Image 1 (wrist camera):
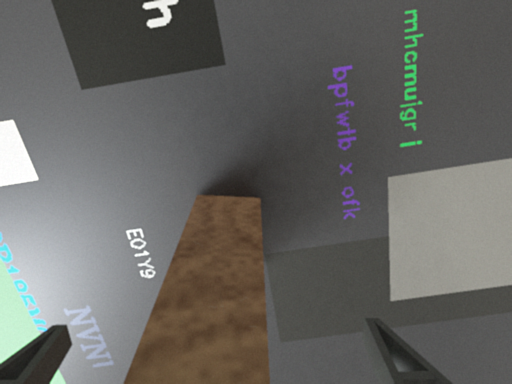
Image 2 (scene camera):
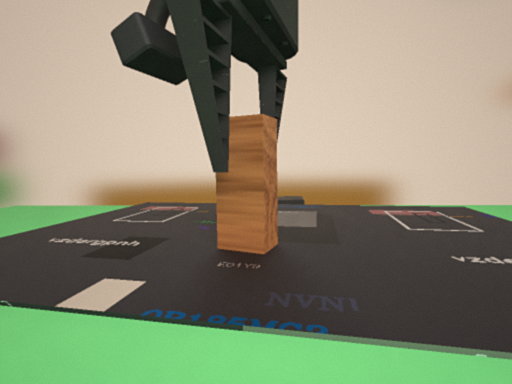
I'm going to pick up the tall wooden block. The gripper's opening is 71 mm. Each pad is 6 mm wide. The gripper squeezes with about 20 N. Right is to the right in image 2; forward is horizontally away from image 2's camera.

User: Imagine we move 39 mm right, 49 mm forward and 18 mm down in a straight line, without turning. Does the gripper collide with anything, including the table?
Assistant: Yes
